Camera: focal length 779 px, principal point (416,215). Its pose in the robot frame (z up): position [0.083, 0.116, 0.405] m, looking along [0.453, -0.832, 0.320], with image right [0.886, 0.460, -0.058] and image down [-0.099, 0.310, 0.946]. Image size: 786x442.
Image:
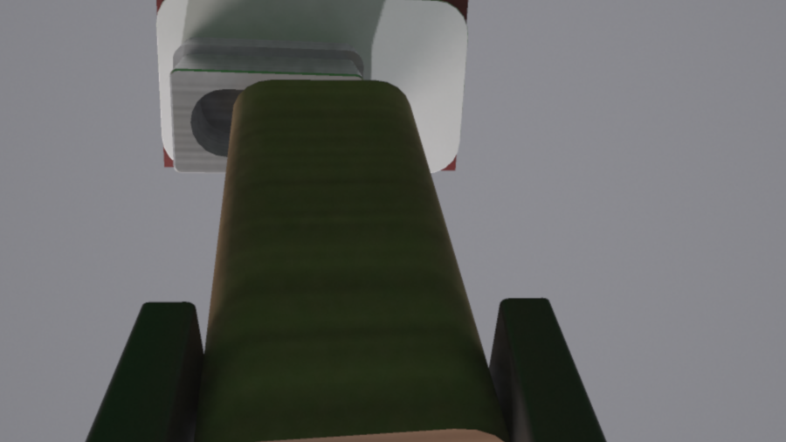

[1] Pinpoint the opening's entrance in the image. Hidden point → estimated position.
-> (269,124)
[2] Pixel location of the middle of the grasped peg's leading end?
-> (323,116)
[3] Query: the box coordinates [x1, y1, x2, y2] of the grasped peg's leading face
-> [233, 79, 410, 151]
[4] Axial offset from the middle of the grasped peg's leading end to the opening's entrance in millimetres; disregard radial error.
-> Hard to tell from nearly end-on: probably 22 to 39 mm. A look from the side would settle it.
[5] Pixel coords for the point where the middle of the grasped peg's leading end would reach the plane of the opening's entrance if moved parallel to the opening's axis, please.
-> (316,90)
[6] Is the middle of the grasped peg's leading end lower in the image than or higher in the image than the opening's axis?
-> higher
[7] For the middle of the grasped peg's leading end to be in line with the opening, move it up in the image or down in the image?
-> down
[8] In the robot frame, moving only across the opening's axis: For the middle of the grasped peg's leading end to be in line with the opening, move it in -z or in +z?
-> +z
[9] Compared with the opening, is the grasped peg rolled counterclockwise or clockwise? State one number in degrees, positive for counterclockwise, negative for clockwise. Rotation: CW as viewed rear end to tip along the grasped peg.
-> 2
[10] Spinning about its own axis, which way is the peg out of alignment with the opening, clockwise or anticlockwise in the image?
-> It's out anticlockwise.
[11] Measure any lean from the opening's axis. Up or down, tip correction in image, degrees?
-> Down 15°
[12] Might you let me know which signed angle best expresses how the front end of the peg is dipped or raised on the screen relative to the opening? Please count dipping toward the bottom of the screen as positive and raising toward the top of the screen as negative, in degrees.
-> -15°
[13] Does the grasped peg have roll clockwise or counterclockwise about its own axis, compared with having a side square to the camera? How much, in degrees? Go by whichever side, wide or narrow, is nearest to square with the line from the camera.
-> 5° clockwise
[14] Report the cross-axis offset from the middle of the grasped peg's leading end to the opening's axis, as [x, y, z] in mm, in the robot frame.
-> [-8.8, -2.9, 7.0]
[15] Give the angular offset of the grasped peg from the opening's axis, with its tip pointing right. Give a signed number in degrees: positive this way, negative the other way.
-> 1
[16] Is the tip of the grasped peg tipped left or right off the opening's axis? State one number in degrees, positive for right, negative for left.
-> 1
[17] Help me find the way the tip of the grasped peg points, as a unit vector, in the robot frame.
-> [0.30, -0.92, -0.26]
